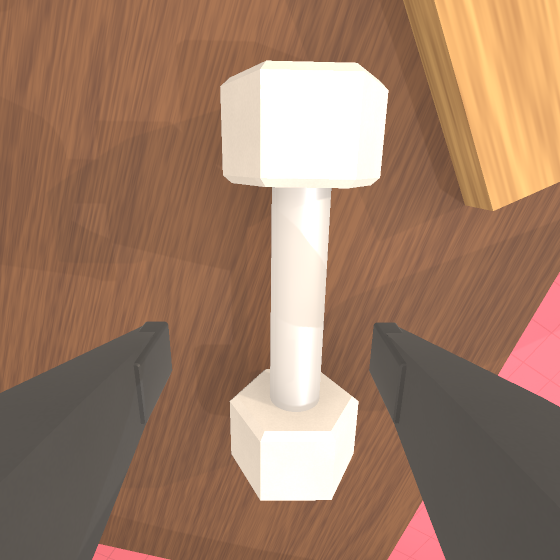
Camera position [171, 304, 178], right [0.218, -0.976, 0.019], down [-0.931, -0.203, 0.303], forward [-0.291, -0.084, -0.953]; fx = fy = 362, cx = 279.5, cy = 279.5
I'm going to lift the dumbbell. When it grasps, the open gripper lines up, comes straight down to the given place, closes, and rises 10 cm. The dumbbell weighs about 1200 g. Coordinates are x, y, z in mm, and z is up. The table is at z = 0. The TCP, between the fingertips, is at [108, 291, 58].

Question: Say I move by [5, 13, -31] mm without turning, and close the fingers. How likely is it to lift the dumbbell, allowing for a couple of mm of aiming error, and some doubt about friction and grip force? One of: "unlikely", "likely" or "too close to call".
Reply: too close to call

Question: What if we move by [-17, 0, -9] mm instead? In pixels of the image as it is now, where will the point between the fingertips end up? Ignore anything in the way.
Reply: [262, 374]

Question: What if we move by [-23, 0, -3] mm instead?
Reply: [259, 394]

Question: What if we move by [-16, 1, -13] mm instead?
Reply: [261, 364]

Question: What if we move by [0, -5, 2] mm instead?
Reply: [285, 352]

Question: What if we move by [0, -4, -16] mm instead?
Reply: [280, 330]

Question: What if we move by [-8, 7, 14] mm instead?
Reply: [245, 384]

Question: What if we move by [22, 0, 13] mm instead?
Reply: [286, 306]

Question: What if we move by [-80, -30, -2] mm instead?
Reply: [299, 514]
